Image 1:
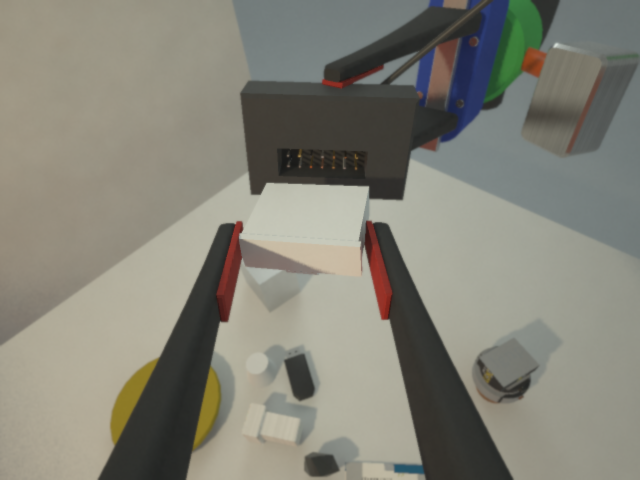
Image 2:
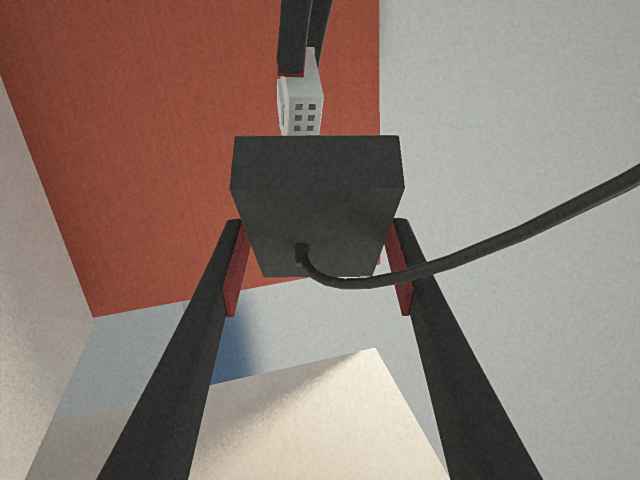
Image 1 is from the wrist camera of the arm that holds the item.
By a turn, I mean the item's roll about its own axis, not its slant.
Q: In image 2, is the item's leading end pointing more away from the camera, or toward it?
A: Toward
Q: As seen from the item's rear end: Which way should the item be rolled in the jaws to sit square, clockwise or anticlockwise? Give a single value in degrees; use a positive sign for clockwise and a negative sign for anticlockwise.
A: +7
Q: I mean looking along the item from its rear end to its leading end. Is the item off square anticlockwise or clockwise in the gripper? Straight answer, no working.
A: Anticlockwise
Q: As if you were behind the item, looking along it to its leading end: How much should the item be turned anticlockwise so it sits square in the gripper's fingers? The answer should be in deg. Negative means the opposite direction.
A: -7
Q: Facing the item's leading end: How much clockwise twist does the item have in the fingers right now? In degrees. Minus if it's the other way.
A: +7
